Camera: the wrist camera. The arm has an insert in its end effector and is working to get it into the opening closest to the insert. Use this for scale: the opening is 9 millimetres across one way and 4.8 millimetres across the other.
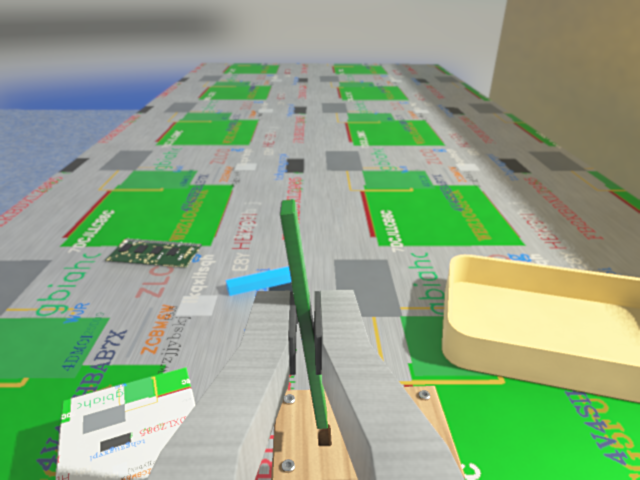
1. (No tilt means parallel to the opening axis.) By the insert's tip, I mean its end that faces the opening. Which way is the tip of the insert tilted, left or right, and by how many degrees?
Right, 7 degrees
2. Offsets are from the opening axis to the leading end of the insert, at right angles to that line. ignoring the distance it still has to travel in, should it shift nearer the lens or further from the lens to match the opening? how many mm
further from the lens, 4.0 mm
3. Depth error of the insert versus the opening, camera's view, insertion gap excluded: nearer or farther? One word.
nearer
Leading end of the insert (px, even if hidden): (322, 419)
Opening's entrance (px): (324, 435)
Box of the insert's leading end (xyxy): [317, 410, 326, 429]
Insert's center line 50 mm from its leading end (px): (302, 297)
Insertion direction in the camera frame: [-0.01, 0.87, 0.50]
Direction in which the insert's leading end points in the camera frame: [0.11, 0.87, 0.49]
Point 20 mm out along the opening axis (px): (325, 395)
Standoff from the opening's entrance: 0.0131 m
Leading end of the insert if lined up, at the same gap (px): (324, 409)
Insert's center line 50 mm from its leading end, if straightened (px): (323, 297)
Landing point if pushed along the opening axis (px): (321, 445)
